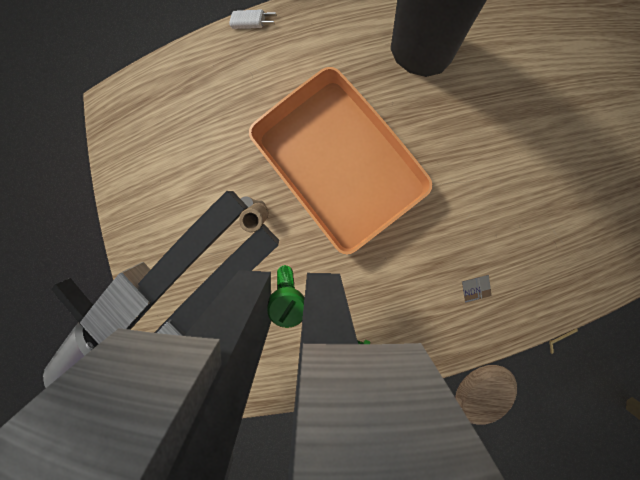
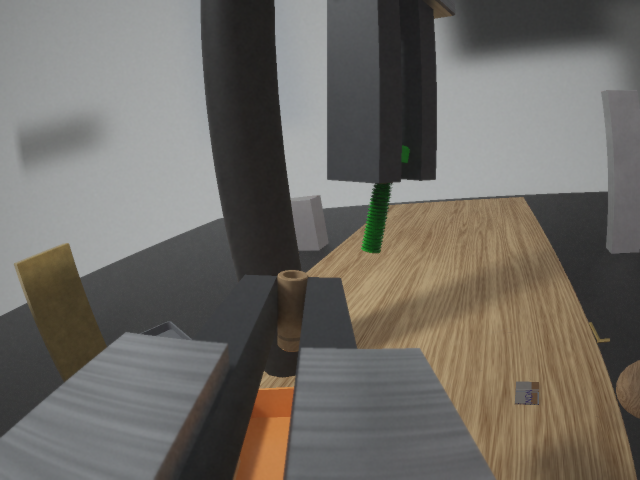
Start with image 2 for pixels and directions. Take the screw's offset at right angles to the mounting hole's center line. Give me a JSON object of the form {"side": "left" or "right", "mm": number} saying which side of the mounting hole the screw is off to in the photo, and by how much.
{"side": "right", "mm": 30}

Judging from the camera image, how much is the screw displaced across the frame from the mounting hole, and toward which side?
30 mm toward the right

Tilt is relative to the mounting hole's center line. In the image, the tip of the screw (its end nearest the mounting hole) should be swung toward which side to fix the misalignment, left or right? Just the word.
right

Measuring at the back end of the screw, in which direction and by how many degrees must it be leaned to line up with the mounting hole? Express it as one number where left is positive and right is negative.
+5.8°

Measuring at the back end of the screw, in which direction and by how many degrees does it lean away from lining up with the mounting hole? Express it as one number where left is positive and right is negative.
-5.8°

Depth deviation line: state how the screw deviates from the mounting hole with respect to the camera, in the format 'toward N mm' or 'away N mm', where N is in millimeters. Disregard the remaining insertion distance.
toward 1 mm

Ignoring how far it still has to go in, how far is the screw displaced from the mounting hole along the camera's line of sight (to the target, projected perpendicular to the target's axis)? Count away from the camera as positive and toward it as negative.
-1 mm
